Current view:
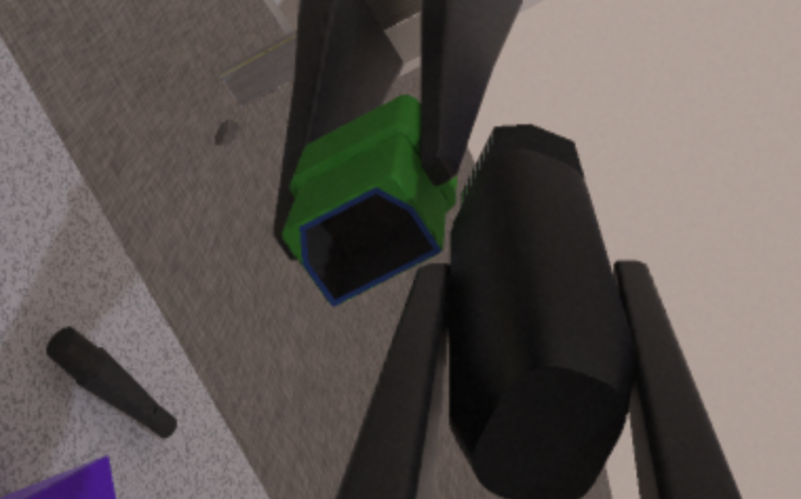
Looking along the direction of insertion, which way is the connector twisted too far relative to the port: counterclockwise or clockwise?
counterclockwise
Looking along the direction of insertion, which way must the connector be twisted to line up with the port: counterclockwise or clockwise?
clockwise
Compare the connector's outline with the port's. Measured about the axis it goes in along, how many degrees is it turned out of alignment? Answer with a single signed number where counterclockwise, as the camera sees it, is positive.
+36 degrees
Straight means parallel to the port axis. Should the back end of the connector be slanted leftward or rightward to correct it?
It should be slanted leftward.
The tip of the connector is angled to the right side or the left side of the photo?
It is angled to the left side.
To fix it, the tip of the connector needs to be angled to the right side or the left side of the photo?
It needs to be angled to the right side.
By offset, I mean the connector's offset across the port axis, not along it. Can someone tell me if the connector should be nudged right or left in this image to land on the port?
It should be nudged left.
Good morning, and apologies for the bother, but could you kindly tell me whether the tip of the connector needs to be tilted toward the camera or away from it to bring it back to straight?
Toward
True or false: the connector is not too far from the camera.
True
